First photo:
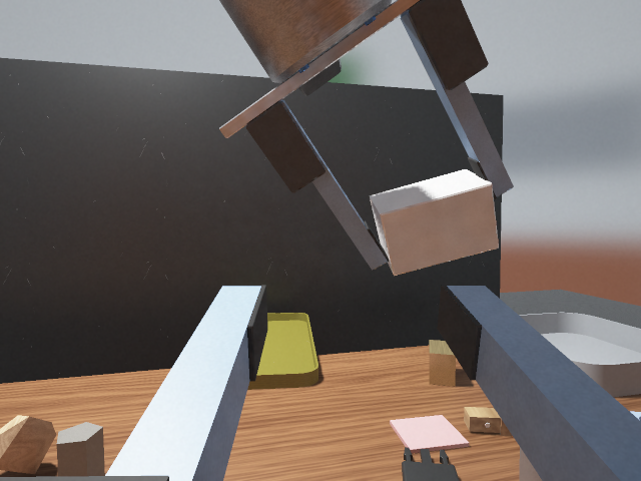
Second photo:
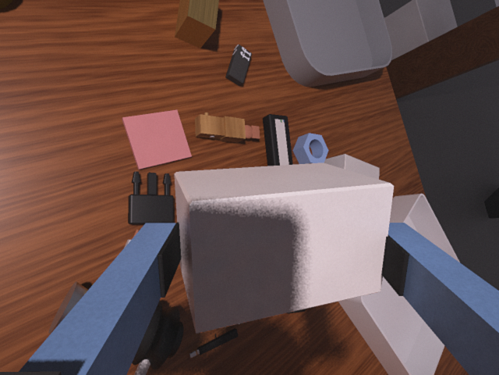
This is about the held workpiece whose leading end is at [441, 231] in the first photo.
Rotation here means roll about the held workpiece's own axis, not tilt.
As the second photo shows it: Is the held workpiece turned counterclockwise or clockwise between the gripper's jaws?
Counterclockwise
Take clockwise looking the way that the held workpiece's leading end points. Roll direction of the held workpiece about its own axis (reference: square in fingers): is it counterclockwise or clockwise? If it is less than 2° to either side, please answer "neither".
Counterclockwise
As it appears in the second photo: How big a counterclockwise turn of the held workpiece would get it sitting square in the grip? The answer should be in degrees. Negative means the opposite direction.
-18
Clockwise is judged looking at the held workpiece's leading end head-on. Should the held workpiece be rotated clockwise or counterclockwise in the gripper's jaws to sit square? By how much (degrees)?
18° counterclockwise
